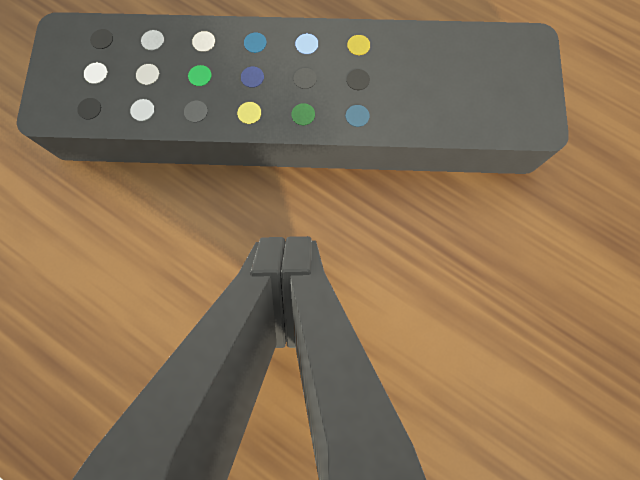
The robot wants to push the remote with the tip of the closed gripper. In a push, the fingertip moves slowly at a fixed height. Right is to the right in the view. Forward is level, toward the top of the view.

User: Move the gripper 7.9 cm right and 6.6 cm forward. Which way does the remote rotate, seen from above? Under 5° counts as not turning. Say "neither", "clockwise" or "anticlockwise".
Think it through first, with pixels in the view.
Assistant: The push goes from (288, 273) to (541, 64).
In the view, it goes mostly right.
The center of mass is at (294, 94). Projected to the push's height, it's at (293, 87).
The push's line passes below the center of mass.
Pushing right, below the center of mass, turns it counterclockwise.
Answer: anticlockwise
